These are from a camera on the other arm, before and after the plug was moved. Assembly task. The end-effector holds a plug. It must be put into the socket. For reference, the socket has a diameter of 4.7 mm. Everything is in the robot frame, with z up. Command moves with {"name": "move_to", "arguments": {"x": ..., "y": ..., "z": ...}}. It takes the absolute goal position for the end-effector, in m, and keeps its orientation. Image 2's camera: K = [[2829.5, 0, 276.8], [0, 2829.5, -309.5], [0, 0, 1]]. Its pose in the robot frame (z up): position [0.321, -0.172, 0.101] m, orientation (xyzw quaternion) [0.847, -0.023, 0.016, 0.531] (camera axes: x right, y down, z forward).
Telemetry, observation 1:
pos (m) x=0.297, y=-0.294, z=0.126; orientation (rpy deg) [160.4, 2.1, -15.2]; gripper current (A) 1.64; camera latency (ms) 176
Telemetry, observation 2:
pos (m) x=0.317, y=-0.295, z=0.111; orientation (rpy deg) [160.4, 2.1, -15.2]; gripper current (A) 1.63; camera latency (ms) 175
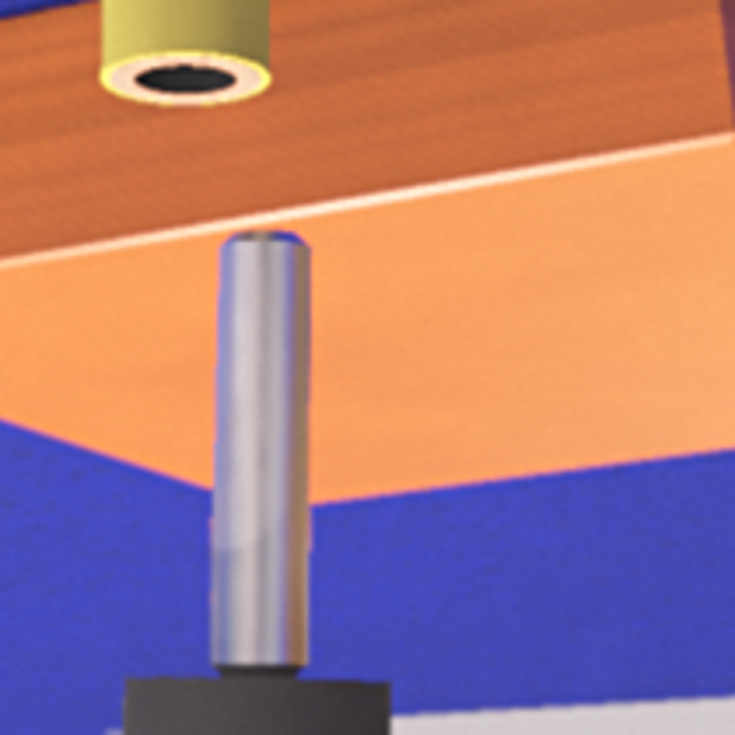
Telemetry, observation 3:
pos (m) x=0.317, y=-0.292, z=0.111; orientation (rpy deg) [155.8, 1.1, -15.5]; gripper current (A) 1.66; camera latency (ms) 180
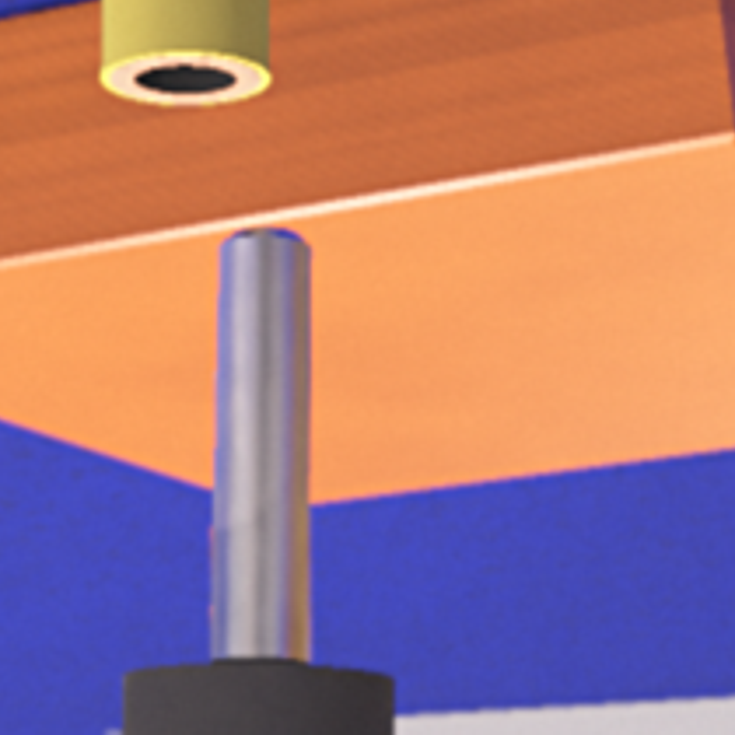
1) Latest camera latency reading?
180 ms
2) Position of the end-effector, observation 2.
x=0.317, y=-0.295, z=0.111
